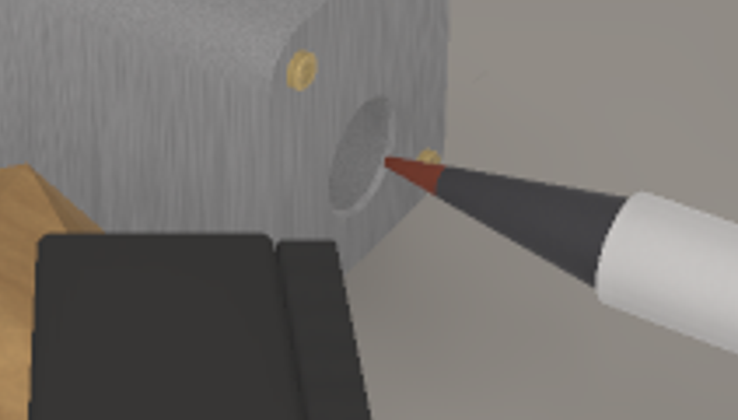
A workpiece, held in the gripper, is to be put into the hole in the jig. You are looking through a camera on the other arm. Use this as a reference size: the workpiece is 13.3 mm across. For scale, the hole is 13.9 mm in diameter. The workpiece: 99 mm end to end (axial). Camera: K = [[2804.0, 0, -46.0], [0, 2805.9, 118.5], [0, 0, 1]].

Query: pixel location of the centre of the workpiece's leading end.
[386, 161]
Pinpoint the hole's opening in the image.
[363, 157]
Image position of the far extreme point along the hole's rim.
[385, 165]
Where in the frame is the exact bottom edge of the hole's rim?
[342, 212]
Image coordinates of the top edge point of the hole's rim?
[383, 102]
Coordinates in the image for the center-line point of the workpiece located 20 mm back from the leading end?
[538, 216]
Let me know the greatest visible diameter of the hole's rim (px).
117
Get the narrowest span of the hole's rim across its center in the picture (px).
49
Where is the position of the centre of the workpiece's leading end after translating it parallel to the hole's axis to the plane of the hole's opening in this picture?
[368, 154]
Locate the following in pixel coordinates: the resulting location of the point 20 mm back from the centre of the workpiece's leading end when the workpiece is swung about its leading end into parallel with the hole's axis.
[538, 216]
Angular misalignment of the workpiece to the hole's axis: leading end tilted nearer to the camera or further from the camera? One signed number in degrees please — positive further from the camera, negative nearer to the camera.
0.0
